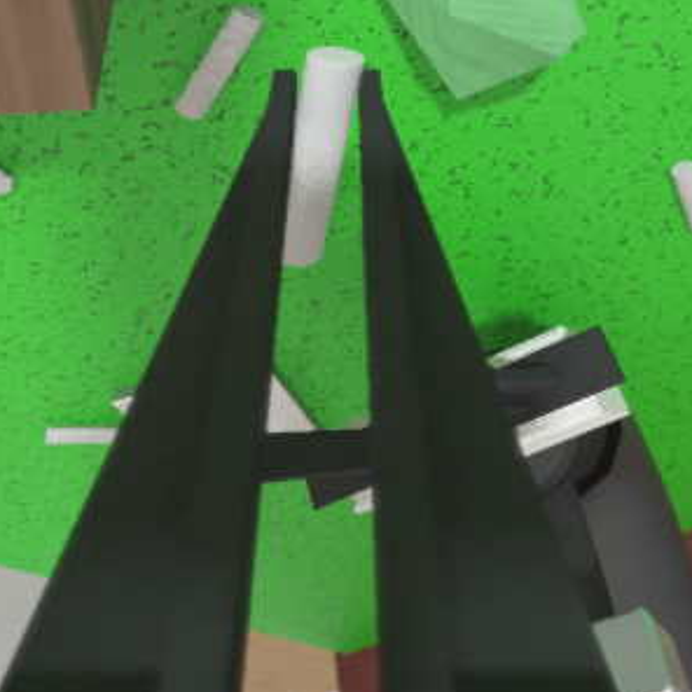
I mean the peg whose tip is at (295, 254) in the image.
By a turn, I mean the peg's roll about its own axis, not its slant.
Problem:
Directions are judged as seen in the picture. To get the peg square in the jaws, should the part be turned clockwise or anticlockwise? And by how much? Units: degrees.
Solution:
16.3° clockwise

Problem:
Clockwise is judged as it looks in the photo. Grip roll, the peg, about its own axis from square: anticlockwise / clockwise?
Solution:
Anticlockwise
